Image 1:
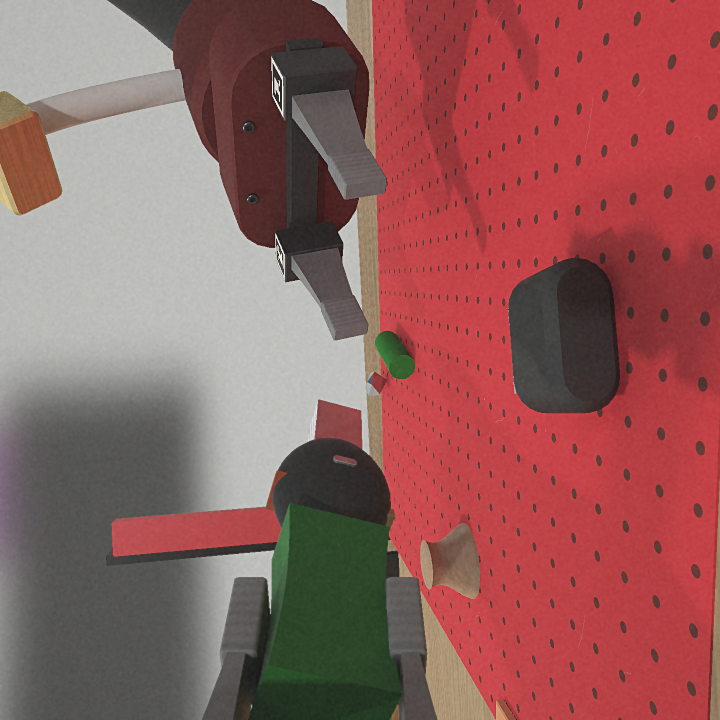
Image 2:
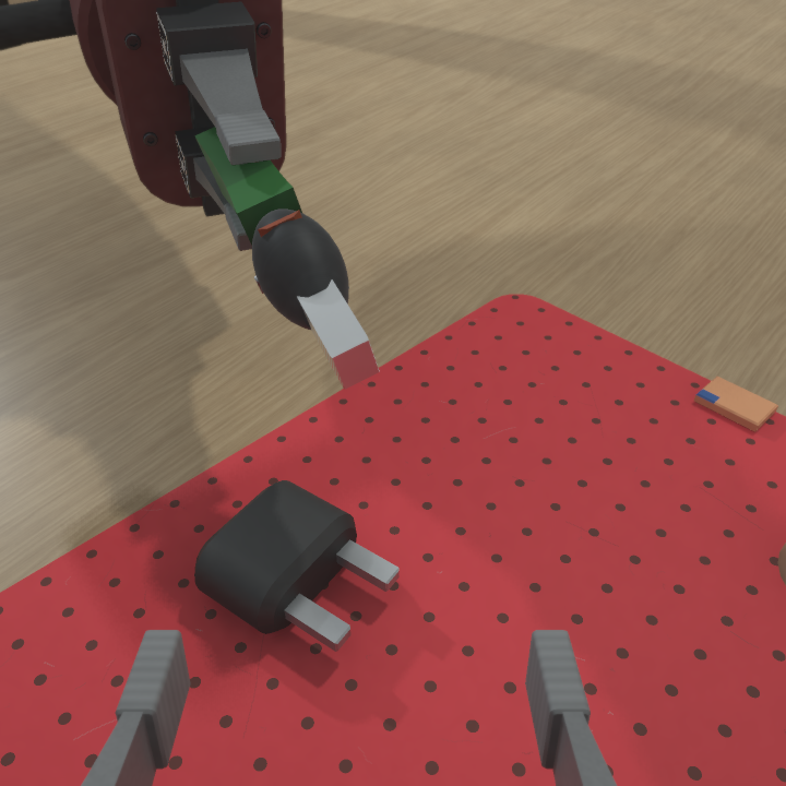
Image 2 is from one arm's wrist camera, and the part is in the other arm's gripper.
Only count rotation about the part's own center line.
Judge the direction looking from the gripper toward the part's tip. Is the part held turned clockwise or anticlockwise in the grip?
clockwise
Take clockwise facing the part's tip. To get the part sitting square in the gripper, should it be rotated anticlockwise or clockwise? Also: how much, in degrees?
17 degrees clockwise
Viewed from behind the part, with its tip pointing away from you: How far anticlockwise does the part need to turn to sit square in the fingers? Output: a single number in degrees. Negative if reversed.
+17
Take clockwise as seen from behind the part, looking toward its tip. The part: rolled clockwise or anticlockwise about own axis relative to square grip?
clockwise
